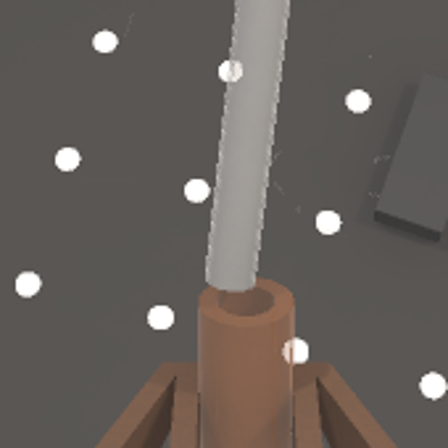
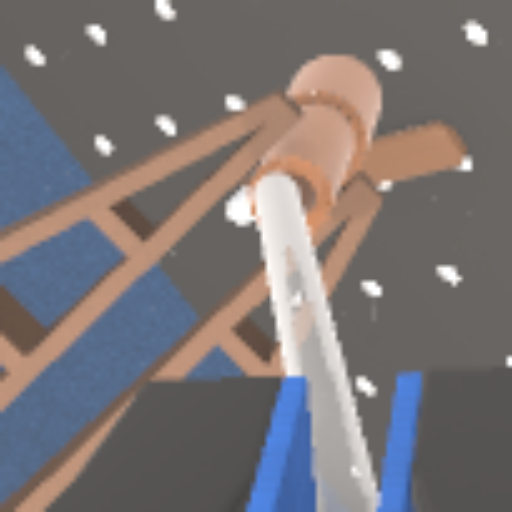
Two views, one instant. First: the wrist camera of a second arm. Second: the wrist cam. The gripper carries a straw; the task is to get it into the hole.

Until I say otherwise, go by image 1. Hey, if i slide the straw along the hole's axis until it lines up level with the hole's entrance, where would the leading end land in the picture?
(229, 302)
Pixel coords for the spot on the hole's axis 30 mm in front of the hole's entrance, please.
(247, 23)
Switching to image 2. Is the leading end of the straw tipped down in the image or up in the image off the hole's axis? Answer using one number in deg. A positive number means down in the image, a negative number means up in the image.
0.3
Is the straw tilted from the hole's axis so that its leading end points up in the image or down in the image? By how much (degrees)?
0.3° down
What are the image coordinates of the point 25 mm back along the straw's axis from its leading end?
(287, 248)
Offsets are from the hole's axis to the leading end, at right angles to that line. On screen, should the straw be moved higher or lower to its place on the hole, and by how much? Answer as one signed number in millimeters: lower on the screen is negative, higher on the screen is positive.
-1 mm
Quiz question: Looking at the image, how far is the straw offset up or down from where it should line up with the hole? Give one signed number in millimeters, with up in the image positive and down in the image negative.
+1 mm
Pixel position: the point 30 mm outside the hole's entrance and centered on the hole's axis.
(258, 266)
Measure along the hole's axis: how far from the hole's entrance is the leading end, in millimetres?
3 mm
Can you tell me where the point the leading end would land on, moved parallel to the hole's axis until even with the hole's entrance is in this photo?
(278, 189)
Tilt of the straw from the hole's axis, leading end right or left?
left
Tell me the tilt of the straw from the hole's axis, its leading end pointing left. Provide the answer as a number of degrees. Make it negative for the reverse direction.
9.3
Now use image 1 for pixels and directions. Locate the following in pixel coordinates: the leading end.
(229, 280)
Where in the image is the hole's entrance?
(246, 300)
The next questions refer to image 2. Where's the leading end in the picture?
(275, 194)
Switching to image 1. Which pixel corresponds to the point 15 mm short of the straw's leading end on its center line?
(246, 139)
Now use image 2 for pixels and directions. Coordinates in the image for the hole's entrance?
(290, 197)
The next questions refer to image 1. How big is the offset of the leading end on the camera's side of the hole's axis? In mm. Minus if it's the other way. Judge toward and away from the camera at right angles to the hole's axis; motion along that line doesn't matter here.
0
